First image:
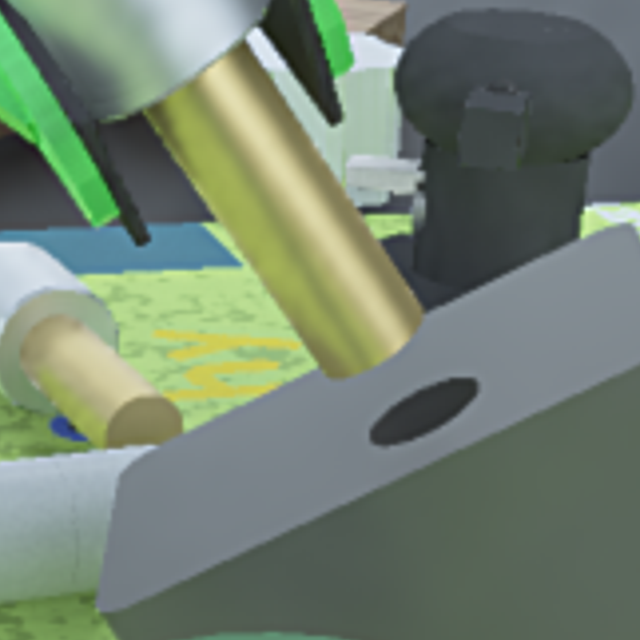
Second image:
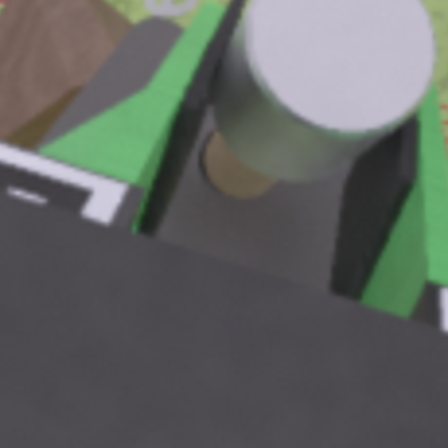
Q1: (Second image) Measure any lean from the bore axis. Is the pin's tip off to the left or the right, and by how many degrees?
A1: The left, 6°
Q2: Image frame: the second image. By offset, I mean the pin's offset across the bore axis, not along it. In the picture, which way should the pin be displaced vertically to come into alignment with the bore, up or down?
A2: Up
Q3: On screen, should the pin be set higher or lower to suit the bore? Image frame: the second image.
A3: higher
